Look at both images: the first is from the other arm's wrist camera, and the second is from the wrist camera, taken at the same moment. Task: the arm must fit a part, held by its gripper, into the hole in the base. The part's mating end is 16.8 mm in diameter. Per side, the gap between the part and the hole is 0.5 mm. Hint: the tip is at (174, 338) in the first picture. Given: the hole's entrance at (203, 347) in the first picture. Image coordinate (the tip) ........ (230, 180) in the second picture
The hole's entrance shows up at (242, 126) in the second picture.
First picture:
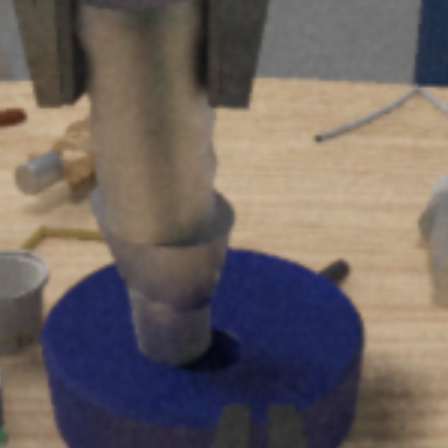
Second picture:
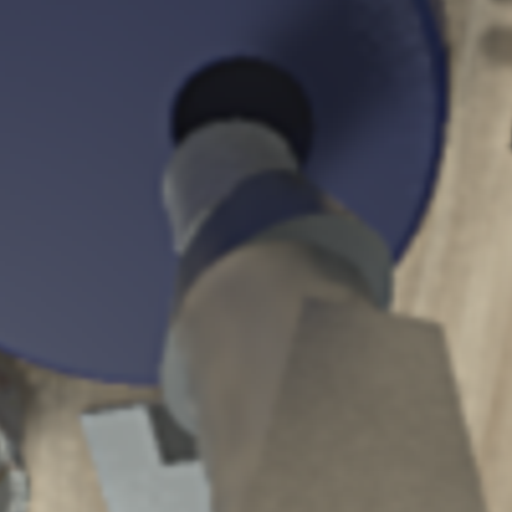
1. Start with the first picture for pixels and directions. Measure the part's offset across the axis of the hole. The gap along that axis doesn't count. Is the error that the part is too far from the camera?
Yes

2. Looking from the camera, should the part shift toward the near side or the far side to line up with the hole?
Near side

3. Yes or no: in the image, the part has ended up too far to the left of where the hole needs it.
Yes

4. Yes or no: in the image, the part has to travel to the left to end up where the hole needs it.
No

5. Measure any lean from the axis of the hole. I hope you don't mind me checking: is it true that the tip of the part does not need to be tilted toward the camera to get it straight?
No
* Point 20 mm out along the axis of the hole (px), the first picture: (202, 269)
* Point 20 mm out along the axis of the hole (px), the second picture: (224, 189)
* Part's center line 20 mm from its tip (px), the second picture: (254, 256)
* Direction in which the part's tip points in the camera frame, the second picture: [-0.17, -0.47, 0.86]
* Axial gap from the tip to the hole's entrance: 2 mm
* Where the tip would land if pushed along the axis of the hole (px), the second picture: (232, 173)
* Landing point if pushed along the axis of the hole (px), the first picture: (174, 345)
